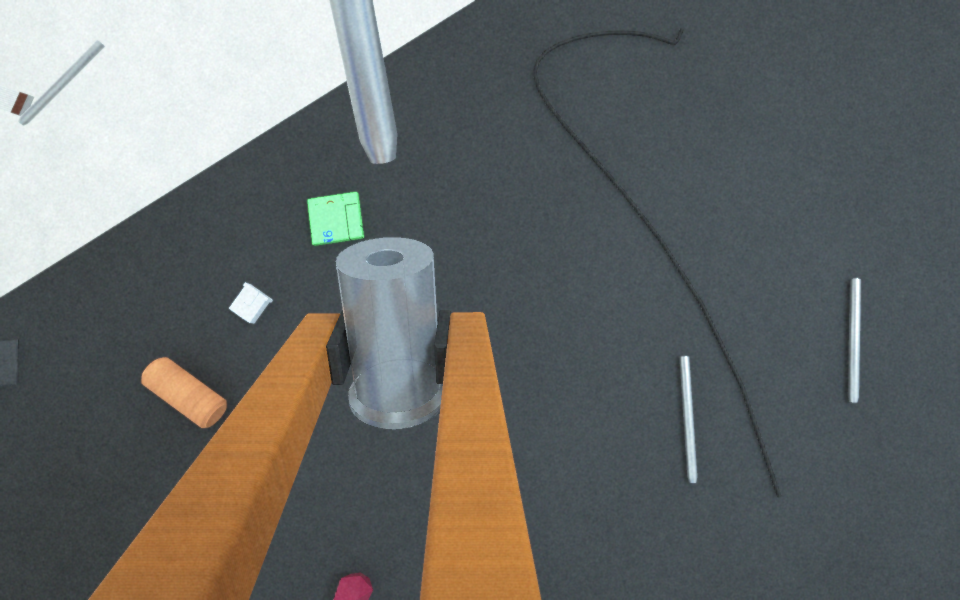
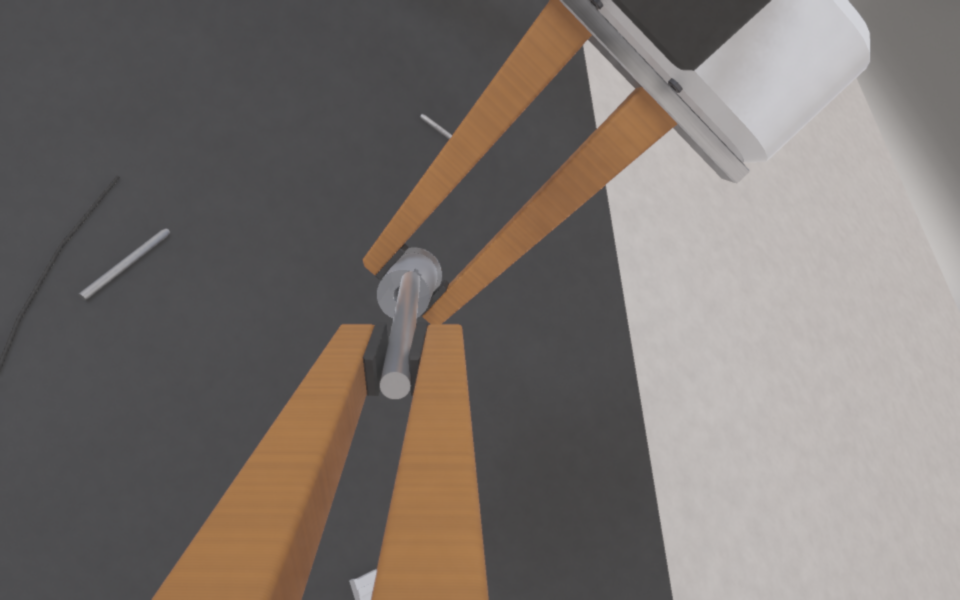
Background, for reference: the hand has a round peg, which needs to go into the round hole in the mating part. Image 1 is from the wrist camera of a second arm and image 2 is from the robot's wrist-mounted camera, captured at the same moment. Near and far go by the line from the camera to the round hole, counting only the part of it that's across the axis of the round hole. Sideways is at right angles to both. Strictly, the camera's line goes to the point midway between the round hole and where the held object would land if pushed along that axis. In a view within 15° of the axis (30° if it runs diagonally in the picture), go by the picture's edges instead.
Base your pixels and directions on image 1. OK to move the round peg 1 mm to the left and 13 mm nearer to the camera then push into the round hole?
No. That move goes the wrong way. Swing the round peg's tail end 6° to the right, pivoting on its tip. Shift the round peg 1 mm to the left and 13 mm further from the camera. Then push it straight in.

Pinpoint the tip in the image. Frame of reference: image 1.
(382, 159)

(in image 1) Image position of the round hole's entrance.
(385, 257)

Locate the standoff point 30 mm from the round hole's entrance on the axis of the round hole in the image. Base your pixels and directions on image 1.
(367, 87)

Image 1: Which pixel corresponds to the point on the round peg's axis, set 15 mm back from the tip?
(361, 50)

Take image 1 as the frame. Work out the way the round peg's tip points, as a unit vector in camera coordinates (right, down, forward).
[0.11, 0.85, 0.52]

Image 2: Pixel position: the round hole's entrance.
(403, 295)

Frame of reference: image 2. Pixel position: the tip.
(411, 277)

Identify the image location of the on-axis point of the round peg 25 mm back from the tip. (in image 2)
(407, 304)

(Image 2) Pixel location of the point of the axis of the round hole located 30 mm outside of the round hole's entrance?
(388, 322)

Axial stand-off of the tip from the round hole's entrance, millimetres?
22 mm

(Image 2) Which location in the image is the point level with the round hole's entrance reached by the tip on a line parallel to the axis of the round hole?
(419, 261)

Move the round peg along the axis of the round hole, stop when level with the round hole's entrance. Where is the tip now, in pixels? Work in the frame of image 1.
(395, 290)
